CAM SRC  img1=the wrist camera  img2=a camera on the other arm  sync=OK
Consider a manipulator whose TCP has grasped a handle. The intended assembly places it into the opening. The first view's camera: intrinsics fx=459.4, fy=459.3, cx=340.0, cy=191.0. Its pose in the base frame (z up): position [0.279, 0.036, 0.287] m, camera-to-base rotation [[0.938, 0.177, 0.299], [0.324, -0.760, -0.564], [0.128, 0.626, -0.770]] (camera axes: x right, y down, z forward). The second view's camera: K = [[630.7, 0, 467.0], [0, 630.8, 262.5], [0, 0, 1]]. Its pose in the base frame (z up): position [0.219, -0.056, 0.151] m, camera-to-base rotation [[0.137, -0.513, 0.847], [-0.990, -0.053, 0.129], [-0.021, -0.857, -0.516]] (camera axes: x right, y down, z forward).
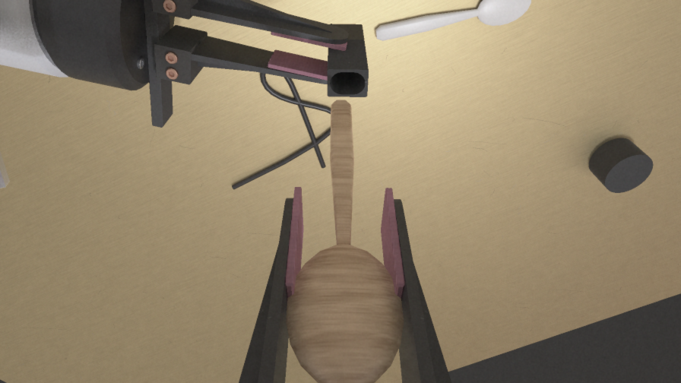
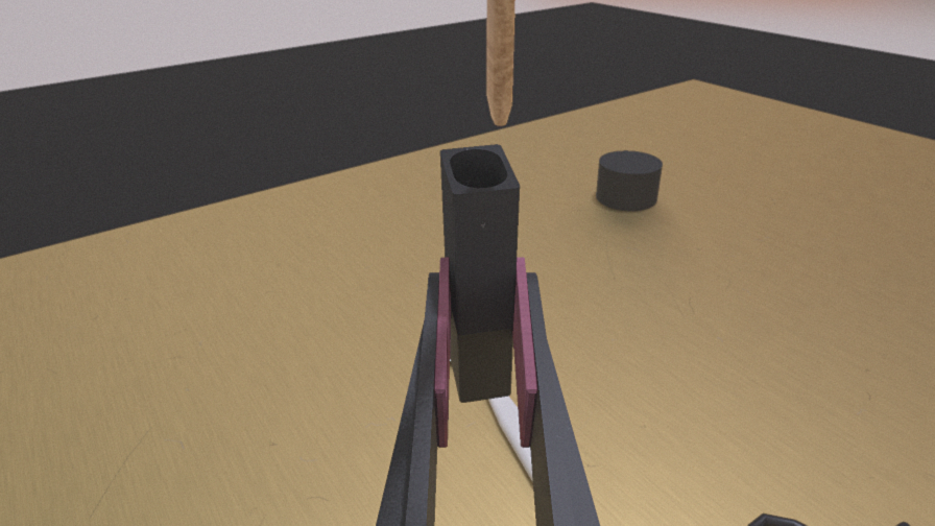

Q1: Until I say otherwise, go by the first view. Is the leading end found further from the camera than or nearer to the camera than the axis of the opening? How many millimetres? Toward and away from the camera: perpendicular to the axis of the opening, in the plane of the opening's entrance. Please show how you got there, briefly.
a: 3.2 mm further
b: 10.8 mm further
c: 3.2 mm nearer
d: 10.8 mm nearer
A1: The first view: leading end at (341,102), opening at (347,83)
The second view: leading end at (498,119), opening at (478,167)
Let g be the gap along the axis, d the offset away from the first view's camera, and s the offset to the right in the first view
s ≈ -3.1 mm
In the first view it looks 7.5 mm out along the axis: 0.42 g + 0.91 d + 0.02 s = 7.5
In the second view it looks 8.6 mm out along the axis: 0.87 g + 0.12 d + 0.48 s = 8.6
Solving: g = 11.2 mm, d = 3.2 mm
Final answer: a
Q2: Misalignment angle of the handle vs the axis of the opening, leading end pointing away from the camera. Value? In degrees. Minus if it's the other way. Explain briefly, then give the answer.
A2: Leading end at (341,102)
50 mm back along its center line: (342,171)
If it were straight, that would be at (342,171)
The difference has a component of 0.0 px further from the camera
At about 2.42 px/mm, that's 0.0 / 2.42 = 0.0 mm
Its tail end leans asin(0.0 / 50) = 0° that way
Final answer: 0
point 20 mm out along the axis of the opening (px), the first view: (348,105)
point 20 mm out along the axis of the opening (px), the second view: (477,67)
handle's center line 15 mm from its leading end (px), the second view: (500,36)
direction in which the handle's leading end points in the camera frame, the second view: [0.01, 0.79, 0.62]
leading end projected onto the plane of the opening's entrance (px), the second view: (497,173)
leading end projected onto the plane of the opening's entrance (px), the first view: (340,90)
